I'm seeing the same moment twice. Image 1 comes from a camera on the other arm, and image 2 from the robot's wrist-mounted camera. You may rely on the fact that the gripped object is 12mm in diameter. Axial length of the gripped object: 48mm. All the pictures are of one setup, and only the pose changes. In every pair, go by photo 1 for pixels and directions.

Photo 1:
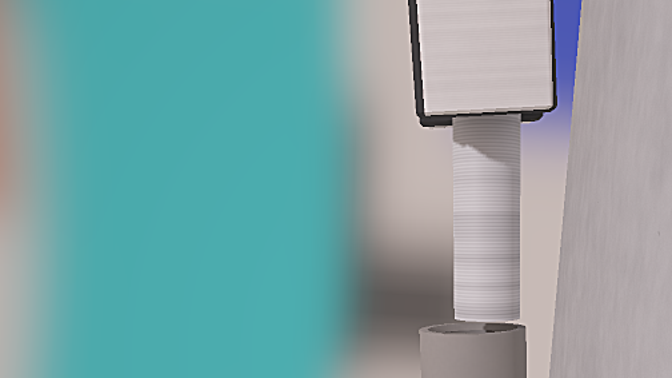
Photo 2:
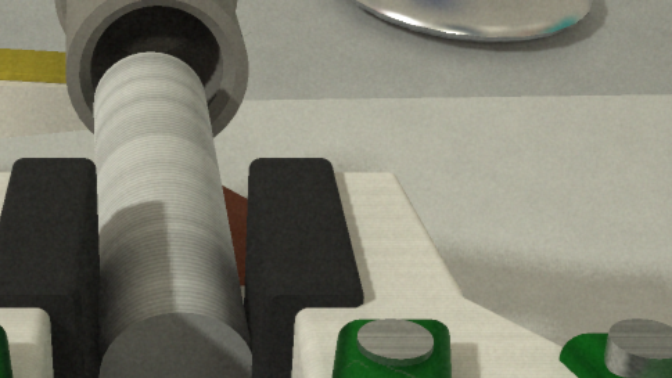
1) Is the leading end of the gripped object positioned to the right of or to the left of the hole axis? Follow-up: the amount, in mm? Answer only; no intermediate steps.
2.7 mm right
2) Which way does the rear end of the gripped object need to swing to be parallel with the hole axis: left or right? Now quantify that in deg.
1 degree left
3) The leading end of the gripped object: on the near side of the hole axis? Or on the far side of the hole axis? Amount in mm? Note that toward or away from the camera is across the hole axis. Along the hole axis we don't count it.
0.8 mm to the near side
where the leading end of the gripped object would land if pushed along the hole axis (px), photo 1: [487, 328]
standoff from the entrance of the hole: 1.9 mm

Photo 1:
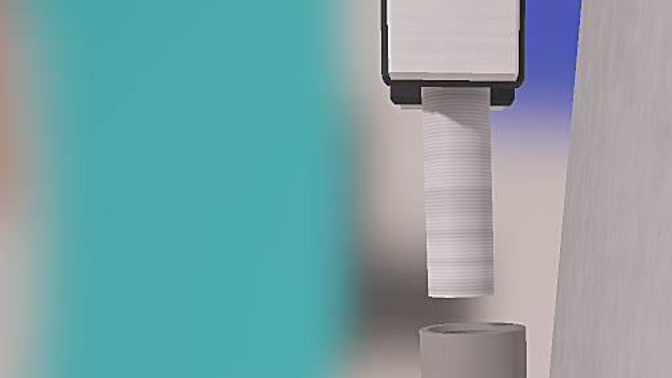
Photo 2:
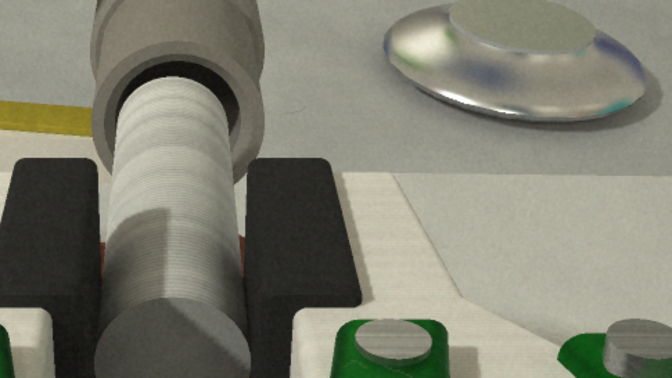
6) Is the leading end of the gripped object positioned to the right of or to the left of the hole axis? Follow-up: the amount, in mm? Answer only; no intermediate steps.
1.9 mm left
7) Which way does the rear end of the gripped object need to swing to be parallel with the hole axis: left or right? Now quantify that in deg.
0 degrees
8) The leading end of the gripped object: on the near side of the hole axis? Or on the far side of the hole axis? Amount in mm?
0.7 mm to the near side
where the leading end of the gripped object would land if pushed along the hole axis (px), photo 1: [462, 328]
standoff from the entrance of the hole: 6.2 mm

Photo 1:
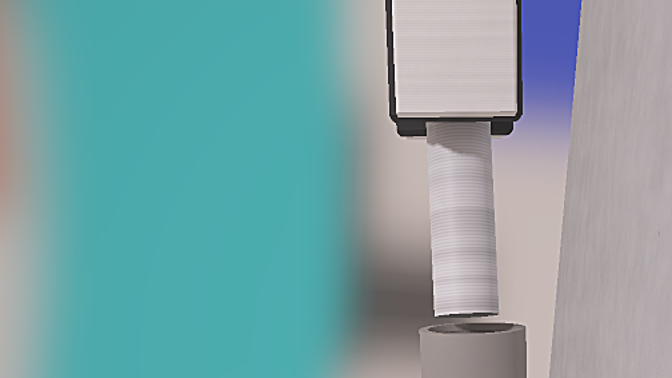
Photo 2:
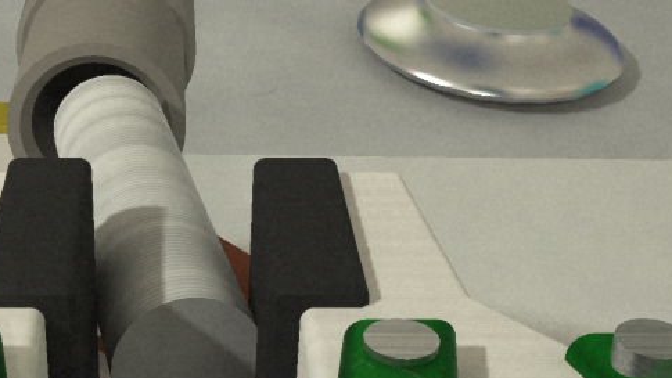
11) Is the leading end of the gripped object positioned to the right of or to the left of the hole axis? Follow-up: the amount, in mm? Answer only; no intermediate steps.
1.0 mm left
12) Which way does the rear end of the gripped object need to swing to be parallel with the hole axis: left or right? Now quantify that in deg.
1 degree right
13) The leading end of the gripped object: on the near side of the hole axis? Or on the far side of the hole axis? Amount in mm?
1.5 mm to the far side
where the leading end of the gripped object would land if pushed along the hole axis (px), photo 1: [467, 327]
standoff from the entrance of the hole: 2.2 mm

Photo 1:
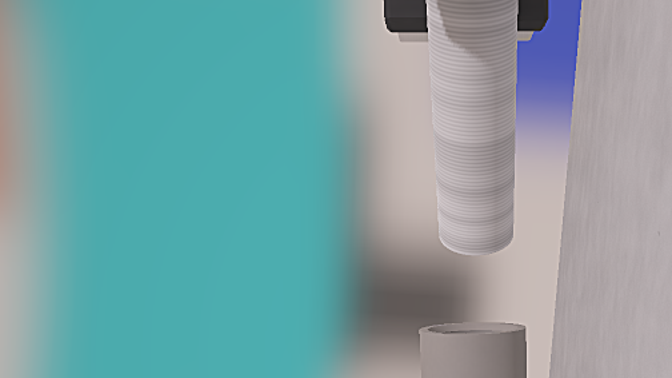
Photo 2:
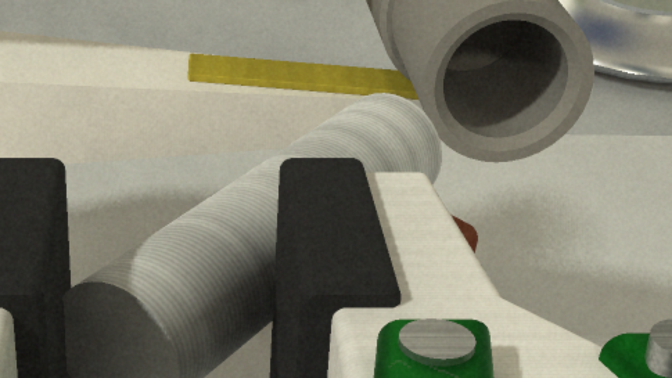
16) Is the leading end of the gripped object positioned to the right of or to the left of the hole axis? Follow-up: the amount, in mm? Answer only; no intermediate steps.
1.0 mm right
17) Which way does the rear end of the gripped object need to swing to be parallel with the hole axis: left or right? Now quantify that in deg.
0 degrees
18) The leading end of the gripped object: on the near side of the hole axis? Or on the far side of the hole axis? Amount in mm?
16.0 mm to the near side
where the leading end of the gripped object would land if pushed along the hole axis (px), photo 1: [479, 338]
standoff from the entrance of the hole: 17.1 mm

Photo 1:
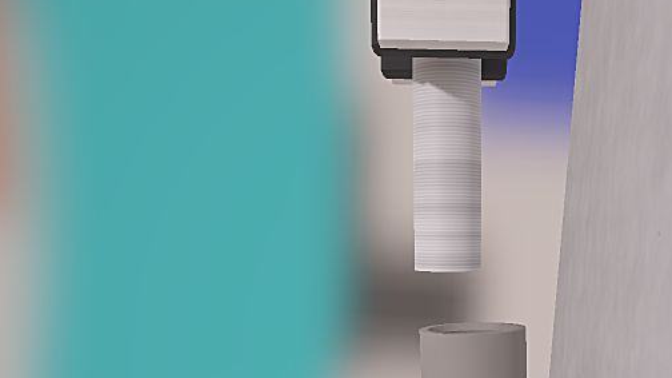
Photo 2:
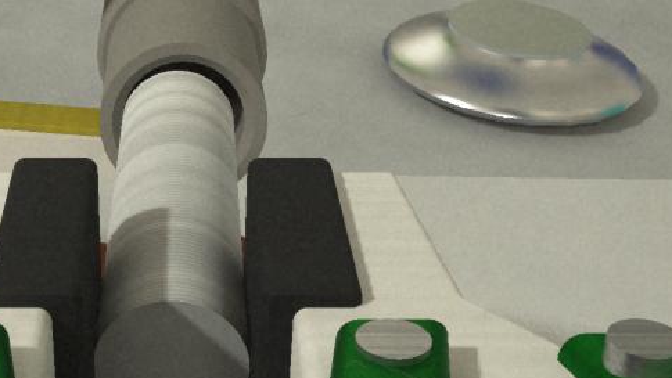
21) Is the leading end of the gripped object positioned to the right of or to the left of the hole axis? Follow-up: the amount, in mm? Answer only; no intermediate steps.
4.2 mm left
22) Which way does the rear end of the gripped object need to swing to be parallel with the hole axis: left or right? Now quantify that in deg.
2 degrees left
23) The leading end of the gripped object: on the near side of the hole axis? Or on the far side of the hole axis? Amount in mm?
0.8 mm to the near side
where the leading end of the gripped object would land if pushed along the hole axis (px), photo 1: [449, 329]
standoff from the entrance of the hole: 10.8 mm
